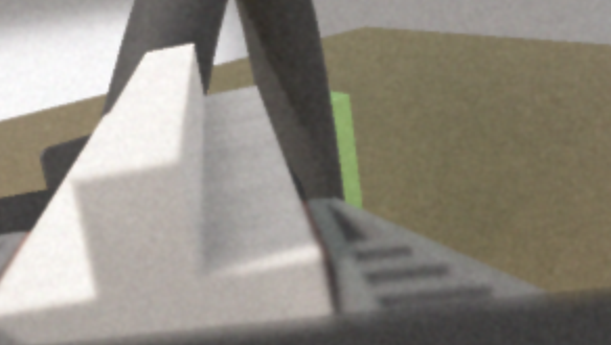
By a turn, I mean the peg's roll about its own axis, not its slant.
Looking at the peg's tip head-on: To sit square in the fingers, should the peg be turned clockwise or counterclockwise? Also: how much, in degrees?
counterclockwise, 4°
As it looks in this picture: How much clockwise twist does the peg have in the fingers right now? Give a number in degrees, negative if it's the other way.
-4
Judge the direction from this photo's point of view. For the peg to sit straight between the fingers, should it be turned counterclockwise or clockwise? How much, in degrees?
clockwise, 4°
